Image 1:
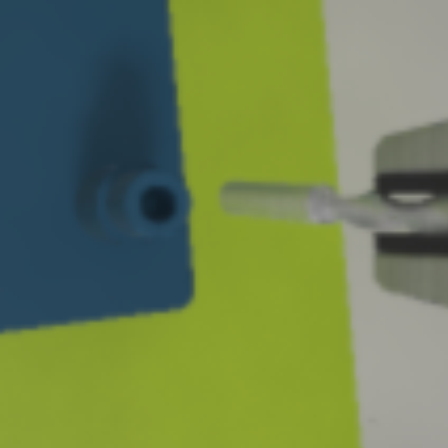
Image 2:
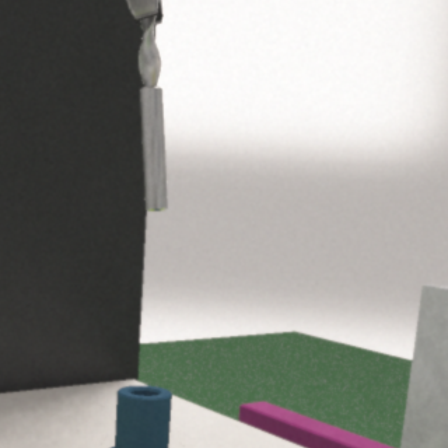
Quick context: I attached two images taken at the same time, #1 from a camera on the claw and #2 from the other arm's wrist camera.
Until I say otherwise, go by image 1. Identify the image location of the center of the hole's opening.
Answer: (159, 203)
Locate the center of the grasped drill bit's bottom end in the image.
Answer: (232, 197)
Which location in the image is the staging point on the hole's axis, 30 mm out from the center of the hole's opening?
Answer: (212, 201)
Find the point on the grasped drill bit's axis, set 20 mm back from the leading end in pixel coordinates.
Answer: (302, 202)
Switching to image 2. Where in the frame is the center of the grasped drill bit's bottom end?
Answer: (157, 211)
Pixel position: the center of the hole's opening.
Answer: (144, 391)
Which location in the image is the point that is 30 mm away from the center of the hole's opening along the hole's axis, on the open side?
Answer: (151, 261)
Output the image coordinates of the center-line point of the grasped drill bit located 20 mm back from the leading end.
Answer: (152, 115)
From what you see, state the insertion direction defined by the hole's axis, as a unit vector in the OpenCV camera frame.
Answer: [-0.05, 0.97, 0.25]
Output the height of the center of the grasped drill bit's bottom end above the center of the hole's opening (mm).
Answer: 41
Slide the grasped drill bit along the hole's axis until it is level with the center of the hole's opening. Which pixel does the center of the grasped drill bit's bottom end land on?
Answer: (147, 392)
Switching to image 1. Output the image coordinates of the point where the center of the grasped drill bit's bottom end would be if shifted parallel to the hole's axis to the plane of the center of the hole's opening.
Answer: (155, 200)
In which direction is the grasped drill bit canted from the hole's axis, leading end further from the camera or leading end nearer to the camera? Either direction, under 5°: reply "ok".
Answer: nearer
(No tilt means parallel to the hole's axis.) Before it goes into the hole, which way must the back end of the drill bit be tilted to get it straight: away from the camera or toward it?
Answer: The back end must be tilted 6° toward the camera.
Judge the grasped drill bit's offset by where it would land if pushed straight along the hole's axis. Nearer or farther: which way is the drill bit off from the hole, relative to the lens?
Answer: Nearer
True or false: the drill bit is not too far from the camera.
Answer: True
